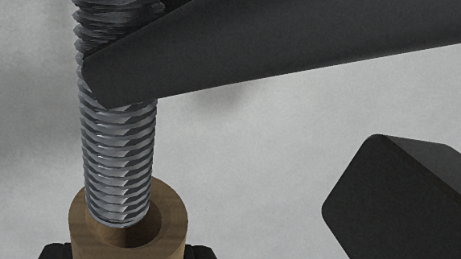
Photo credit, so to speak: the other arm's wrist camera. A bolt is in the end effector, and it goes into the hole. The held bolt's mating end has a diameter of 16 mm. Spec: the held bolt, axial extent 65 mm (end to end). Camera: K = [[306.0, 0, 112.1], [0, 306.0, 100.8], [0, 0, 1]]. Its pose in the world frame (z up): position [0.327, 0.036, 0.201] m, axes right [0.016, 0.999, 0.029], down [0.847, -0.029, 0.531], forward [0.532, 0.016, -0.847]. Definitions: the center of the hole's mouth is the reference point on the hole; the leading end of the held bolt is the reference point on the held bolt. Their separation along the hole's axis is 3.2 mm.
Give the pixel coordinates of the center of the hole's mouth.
(127,211)

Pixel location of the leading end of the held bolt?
(117,202)

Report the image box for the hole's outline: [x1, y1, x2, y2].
[93, 187, 162, 242]

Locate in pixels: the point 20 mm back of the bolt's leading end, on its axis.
(118,137)

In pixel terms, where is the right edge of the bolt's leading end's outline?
(147,203)

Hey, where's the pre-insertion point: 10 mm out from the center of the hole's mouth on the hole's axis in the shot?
(127,182)

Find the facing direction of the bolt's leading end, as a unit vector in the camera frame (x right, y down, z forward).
[0.01, 0.86, 0.50]

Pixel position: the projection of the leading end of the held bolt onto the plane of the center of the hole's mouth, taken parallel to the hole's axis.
(117,211)

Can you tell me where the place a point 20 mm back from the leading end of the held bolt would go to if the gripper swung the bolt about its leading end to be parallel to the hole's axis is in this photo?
(116,136)

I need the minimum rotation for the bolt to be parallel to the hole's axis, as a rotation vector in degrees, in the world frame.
[0, -1, 1]

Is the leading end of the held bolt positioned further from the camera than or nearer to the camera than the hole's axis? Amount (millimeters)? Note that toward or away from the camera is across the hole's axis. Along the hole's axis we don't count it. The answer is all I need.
0 mm

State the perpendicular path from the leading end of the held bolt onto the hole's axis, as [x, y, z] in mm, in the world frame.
[0.0, 2.4, 0.3]

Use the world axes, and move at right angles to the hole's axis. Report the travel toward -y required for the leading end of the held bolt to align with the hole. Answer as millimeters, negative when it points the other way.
-2

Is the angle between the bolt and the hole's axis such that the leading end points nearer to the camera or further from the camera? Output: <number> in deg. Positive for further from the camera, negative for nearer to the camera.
1

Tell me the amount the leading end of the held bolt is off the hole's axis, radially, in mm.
2 mm
